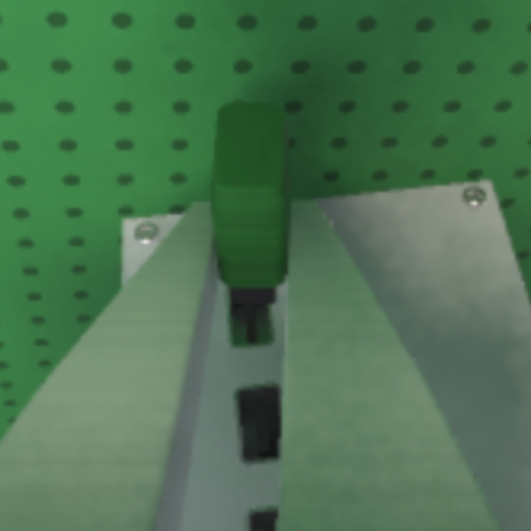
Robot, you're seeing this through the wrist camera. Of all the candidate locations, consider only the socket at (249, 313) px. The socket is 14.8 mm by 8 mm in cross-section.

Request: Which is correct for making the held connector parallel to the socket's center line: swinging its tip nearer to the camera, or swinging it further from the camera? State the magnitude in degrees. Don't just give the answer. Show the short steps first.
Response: Tip at (257, 270)
30 mm back along its center line: (250, 167)
If it were straight, that would be at (247, 167)
The difference has a component of 0.0 px nearer to the camera
At about 4.83 px/mm, that's 0.0 / 4.83 = 0.0 mm
Its back end leans asin(0.0 / 30) = 0° that way
Final answer: 0°

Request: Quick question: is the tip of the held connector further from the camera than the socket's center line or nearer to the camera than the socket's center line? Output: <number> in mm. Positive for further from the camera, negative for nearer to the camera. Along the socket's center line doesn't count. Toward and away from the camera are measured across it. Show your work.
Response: Tip at (257, 270), socket at (249, 313)
Gap along the axis ≈ 28.4 mm
Pushed straight in, it lands at (263, 345)
Its miss has a component of 33.8 px nearer to the camera
Scale that way ≈ 4.2 px/mm
Offset = 33.8 / 4.2 = 8.0 mm
Final answer: -8.0
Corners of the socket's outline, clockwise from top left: (228, 286), (264, 281), (271, 341), (233, 346)
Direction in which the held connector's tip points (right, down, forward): [-0.01, 0.64, 0.77]
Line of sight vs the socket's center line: 31°
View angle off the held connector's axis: 33°
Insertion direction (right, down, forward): [0.01, 0.64, 0.77]
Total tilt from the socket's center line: 1°
